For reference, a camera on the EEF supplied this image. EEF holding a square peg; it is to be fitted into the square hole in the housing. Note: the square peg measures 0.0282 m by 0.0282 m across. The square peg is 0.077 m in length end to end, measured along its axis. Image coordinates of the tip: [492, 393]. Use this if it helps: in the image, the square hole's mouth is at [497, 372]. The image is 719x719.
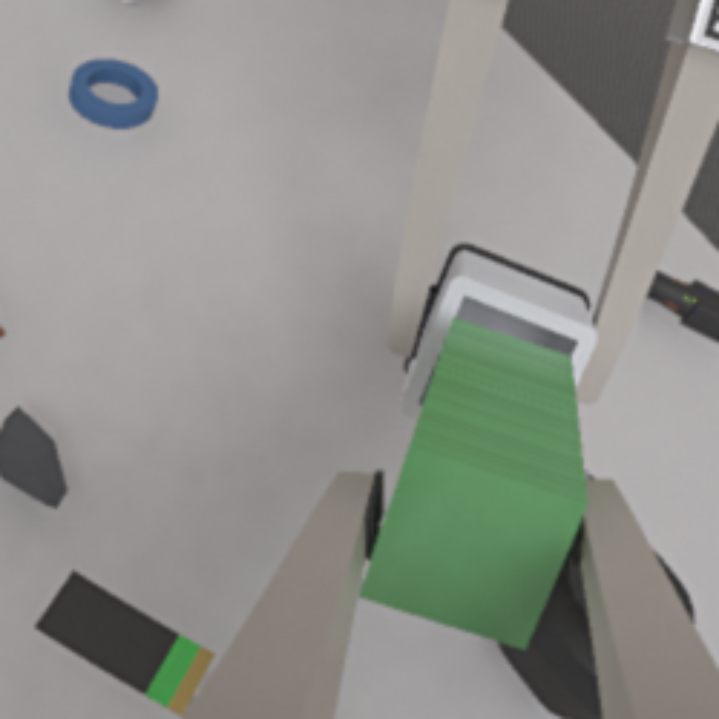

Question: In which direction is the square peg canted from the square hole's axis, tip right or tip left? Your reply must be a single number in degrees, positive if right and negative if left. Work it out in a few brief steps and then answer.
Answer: Tip at [492, 393]
50 mm back along its center line: [479, 481]
If it were straight, that would be at [494, 486]
The difference has a component of 14.2 px left
At about 5.56 px/mm, that's 14.2 / 5.56 = 2.6 mm
Its tail end leans asin(2.6 / 50) = 3° that way, so its tip points right
Final answer: 3

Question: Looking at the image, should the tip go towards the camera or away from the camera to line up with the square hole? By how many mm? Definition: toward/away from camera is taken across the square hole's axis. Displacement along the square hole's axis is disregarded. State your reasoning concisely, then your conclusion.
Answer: Tip at [492, 393], square hole at [497, 372]
Gap along the axis ≈ 9.7 mm
Pushed straight in, it lands at [492, 379]
Its miss has a component of 6.4 px away from the camera
Scale that way ≈ 3.99 px/mm
Offset = 6.4 / 3.99 = 1.6 mm
Final answer: Towards, 1.6 mm

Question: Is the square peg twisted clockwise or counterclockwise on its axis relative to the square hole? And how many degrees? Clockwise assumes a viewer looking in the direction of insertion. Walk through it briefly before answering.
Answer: Across its tip, its midline runs from [433, 373] to [550, 412]
Matched to the square hole, that would run from [435, 369] to [549, 416]
So it's rolled about 4° counterclockwise
Final answer: Counterclockwise, 4°

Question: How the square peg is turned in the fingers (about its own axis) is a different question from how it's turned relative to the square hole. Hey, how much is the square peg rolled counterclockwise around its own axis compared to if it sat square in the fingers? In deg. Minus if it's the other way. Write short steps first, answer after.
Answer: Across its tip, its midline runs from [433, 373] to [550, 412]
Square in the fingers, that would run from [430, 390] to [554, 395]
So it's rolled about 17° clockwise
Final answer: -17

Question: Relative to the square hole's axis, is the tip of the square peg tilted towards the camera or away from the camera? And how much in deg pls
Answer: Away, 1°

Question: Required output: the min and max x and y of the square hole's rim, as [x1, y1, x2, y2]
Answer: [417, 294, 579, 446]

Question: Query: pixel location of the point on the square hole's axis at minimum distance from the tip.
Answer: [498, 386]
